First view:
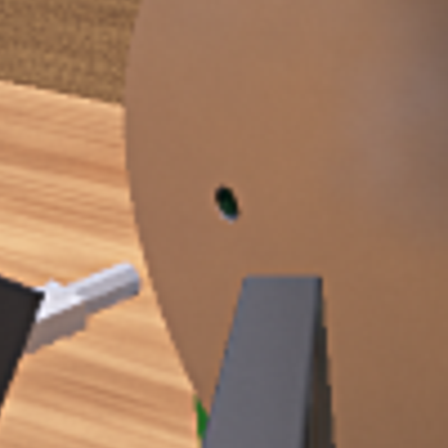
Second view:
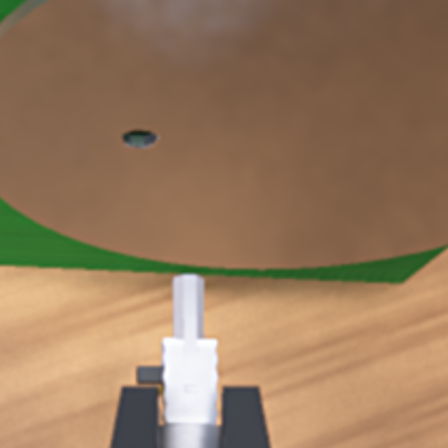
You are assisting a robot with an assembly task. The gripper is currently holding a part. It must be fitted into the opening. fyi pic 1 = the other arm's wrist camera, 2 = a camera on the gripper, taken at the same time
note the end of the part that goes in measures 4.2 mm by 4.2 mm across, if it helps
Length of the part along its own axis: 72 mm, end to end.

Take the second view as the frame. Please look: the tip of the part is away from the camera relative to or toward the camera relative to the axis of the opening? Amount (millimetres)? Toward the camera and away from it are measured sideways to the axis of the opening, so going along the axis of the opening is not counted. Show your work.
The second view: tip at (188, 279), opening at (139, 139)
The first view: tip at (132, 278), opening at (227, 203)
Let g be the gap along the axis, d the offset away from the second view's camera, and s the offset to the right in the second view
s ≈ 6.7 mm
In the second view it looks 18.4 mm out along the axis: 0.89 g + 0.45 d - 0.01 s = 18.4
In the first view it looks 4.2 mm across the axis (down is positive): 0.92 d + 0.4 s = 4.2
Solving: g = 19.9 mm, d = 1.7 mm
So: away, 1.7 mm
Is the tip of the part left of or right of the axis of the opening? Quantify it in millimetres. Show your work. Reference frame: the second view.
Tip at (188, 279), opening at (139, 139)
Gap along the axis ≈ 19.9 mm
Pushed straight in, it lands at (186, 144)
Its miss has a component of 47.0 px right
Scale that way ≈ 7.06 px/mm
Offset = 47.0 / 7.06 = 6.7 mm
So: right, 6.7 mm
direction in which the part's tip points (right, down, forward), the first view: [0.73, -0.40, 0.55]
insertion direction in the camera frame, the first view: [0.73, -0.40, 0.55]
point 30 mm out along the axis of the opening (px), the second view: (140, 347)
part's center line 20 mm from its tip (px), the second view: (189, 419)
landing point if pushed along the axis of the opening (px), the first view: (258, 226)
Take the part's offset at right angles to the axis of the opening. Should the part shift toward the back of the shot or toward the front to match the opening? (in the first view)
Toward the back
